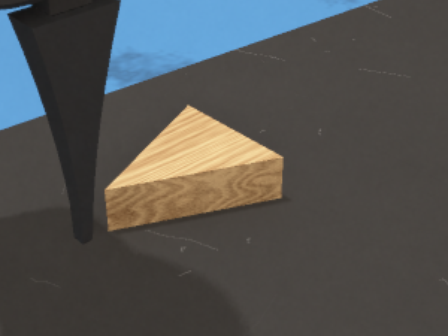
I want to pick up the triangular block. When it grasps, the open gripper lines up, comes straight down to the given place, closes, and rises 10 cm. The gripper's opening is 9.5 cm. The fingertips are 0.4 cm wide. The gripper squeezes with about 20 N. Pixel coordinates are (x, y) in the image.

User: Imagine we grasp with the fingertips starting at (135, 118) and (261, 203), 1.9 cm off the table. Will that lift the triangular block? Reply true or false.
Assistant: true
